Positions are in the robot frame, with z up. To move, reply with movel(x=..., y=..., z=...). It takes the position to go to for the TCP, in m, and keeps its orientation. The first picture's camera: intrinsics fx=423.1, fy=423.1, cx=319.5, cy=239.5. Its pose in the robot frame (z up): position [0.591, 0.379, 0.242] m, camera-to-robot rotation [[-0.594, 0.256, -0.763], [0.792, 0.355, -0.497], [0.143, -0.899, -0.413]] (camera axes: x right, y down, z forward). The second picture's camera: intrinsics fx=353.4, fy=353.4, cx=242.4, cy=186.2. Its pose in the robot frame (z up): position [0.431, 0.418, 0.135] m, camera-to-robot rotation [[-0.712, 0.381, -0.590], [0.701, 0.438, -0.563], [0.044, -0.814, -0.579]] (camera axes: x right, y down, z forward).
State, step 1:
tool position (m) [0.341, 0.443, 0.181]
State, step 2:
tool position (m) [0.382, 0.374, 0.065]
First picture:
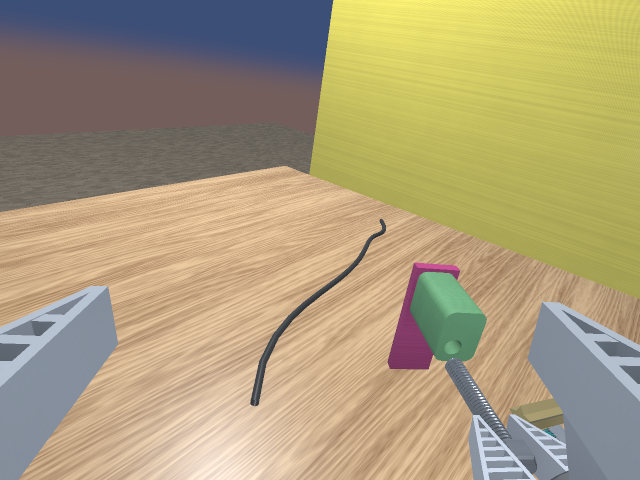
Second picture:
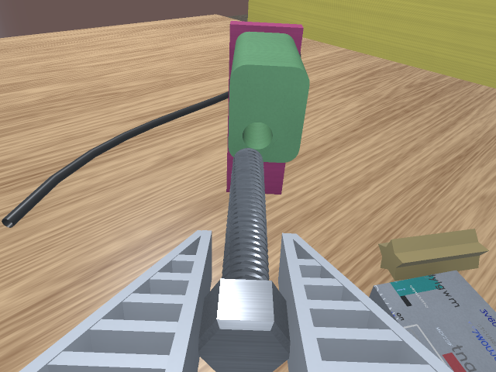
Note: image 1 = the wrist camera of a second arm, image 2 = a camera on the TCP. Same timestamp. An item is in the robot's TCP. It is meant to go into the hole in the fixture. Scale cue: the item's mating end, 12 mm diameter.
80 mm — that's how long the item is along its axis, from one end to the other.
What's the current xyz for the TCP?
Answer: [0.382, 0.374, 0.065]
